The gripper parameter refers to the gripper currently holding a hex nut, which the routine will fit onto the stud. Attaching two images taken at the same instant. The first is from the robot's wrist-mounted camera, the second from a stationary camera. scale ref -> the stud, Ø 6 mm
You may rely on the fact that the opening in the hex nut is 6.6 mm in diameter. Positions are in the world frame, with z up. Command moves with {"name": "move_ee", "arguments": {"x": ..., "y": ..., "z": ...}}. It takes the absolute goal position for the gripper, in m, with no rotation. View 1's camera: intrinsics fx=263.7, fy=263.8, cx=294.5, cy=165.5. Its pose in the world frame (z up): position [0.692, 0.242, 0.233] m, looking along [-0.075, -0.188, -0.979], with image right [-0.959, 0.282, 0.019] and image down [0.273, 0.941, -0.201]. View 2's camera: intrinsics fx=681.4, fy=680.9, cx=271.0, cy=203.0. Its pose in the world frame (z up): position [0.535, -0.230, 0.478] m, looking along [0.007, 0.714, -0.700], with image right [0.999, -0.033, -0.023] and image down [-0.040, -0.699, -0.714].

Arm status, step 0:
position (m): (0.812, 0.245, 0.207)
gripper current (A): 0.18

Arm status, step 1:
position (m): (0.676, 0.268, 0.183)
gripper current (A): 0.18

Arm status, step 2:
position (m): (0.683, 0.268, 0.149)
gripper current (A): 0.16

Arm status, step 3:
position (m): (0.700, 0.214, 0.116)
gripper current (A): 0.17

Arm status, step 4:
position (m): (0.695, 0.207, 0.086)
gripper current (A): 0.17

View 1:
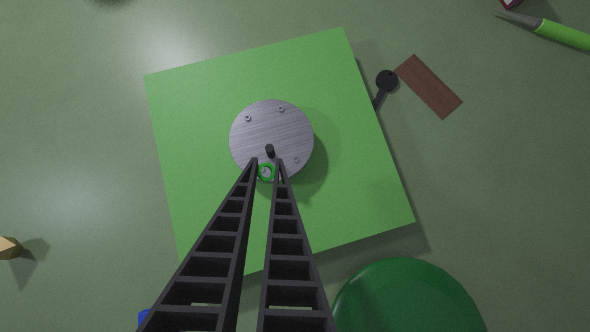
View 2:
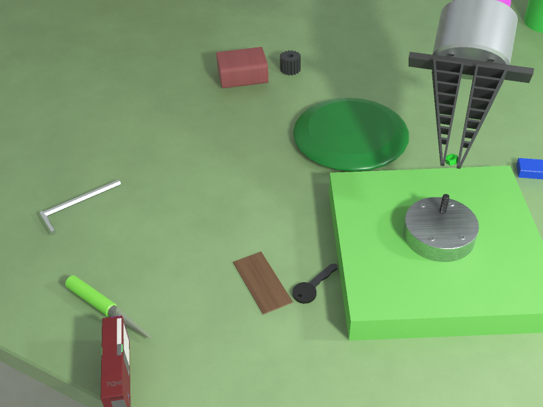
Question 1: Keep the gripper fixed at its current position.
{"name": "move_ee", "arguments": {"x": 0.695, "y": 0.207, "z": 0.086}}

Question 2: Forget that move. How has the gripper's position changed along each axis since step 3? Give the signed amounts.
(-0.005, -0.007, -0.030)

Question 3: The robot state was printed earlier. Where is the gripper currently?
(0.695, 0.207, 0.086)

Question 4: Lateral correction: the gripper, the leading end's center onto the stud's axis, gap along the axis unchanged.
{"name": "move_ee", "arguments": {"x": 0.689, "y": 0.187, "z": 0.086}}
